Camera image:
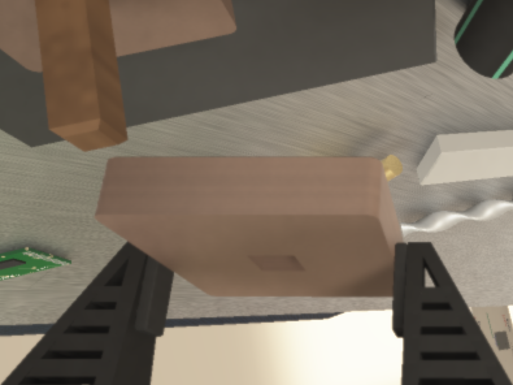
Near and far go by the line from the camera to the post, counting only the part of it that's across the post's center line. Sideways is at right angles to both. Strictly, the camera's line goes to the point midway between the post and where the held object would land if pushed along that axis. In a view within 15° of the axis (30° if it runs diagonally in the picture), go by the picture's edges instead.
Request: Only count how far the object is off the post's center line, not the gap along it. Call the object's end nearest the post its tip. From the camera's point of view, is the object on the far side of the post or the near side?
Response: The far side

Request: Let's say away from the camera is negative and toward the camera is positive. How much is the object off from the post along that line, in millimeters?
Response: -7.0 mm

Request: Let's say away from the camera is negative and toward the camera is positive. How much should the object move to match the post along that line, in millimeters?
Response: +7.0 mm

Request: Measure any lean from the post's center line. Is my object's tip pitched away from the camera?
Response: Yes.

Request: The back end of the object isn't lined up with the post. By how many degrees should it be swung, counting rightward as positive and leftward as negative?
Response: +16°

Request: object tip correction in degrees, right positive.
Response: -16

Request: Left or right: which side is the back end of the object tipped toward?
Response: Left

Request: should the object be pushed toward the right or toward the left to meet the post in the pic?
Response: toward the left

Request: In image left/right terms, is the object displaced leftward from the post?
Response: No
